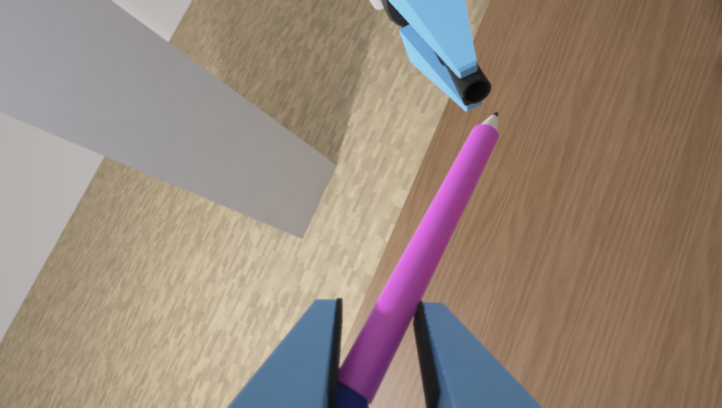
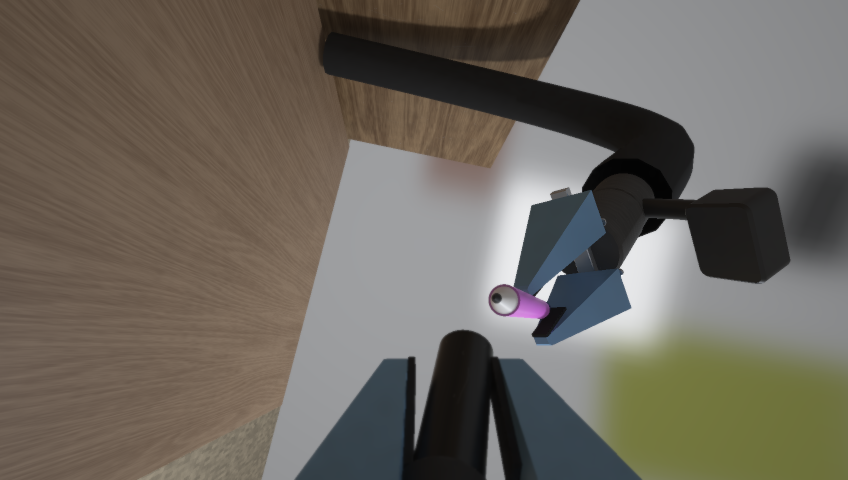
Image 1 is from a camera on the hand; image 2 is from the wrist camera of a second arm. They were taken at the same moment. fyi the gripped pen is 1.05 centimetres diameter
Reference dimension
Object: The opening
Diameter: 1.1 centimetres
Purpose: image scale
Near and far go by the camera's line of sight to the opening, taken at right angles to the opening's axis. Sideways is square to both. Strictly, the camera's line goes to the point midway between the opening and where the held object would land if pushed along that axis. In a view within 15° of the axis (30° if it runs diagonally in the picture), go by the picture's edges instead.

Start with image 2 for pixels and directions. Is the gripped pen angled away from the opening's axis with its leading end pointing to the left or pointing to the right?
Left
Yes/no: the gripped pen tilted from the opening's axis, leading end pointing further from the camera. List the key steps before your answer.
Leading end at [493, 297]
50 mm back along its center line: [520, 304]
If it were straight, that would be at [498, 227]
The difference has a component of 60.9 px further from the camera
At about 2.17 px/mm, that's 60.9 / 2.17 = 28.1 mm
Its back end leans asin(28.1 / 50) = 34° that way, so its leading end points nearer to the camera
Final answer: No
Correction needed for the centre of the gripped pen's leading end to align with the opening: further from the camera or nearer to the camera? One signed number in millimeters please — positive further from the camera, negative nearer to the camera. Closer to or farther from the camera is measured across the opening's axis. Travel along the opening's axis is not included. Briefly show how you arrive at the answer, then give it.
Image 2: leading end at [493, 297], opening at [465, 351]
Image 1: leading end at [496, 112], opening at [476, 91]
Let g be the gap along the axis, d the offset away from image 2's camera, and s the offset to the right in image 2
s ≈ 5.9 mm
In image 2 it looks 16.7 mm out along the axis: 0.66 g - 0.75 d + 0.03 s = 16.7
In image 1 it looks 2.4 mm across the axis (right is positive): -0.98 d + 0.2 s = 2.4
Solving: g = 23.6 mm, d = -1.2 mm
Final answer: +1.2
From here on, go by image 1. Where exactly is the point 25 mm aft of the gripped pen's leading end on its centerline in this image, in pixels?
[477, 150]
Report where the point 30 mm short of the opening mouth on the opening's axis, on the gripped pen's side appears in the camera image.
[501, 133]
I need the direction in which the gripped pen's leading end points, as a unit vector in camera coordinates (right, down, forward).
[0.49, -0.70, 0.52]
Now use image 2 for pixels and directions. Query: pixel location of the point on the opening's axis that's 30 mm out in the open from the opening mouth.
[475, 287]
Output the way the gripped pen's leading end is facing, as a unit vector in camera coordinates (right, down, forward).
[-0.37, -0.17, -0.91]
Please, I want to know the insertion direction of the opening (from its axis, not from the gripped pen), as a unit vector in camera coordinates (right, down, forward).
[-0.18, 0.44, -0.88]
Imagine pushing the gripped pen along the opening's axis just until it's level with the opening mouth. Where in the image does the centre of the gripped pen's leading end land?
[490, 351]
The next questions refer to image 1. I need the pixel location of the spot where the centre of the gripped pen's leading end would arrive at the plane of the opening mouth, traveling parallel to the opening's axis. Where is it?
[476, 80]
